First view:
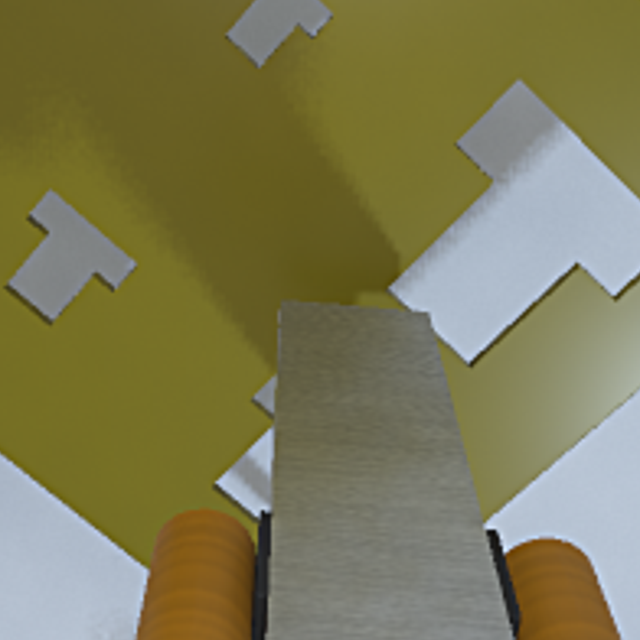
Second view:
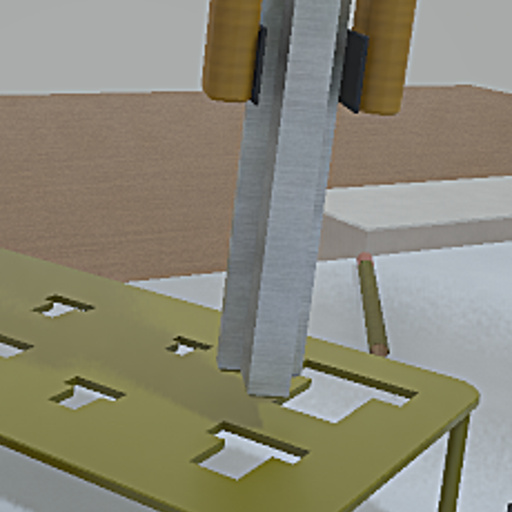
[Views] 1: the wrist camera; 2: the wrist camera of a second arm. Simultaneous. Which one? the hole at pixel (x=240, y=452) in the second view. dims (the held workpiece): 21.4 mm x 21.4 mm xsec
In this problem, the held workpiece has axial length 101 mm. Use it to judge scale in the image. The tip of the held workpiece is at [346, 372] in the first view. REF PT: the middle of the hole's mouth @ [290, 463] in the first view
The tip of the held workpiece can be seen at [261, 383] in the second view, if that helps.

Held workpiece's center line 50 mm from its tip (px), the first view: [358, 522]
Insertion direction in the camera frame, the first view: [0.09, -0.50, 0.86]
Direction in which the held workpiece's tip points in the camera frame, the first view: [0.06, -0.48, 0.87]
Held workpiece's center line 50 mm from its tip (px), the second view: [286, 189]
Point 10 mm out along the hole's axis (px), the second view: [243, 413]
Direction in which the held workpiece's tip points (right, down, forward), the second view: [-0.08, 0.97, 0.25]
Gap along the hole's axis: 9 mm
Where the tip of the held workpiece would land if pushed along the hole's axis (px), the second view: [258, 417]
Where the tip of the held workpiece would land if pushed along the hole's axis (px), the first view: [346, 350]

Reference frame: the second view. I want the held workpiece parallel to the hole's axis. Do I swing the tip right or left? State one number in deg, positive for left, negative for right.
-1.6

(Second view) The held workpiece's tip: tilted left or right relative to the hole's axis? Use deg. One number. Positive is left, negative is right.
1.6

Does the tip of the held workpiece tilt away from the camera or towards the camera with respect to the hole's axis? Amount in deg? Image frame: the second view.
Towards, 1.3 degrees

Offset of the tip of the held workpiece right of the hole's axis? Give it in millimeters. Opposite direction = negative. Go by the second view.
4

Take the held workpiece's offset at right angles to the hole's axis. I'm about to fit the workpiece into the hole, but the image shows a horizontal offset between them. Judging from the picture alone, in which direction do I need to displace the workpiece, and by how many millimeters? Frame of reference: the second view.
Left, 4 mm.

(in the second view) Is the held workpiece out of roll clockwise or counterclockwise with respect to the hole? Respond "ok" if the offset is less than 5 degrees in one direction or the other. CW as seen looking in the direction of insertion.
Counterclockwise

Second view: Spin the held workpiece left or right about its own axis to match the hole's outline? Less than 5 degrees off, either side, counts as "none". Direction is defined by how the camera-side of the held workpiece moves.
Left

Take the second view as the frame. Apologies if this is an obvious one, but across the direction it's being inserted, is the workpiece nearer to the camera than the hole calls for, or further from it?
further
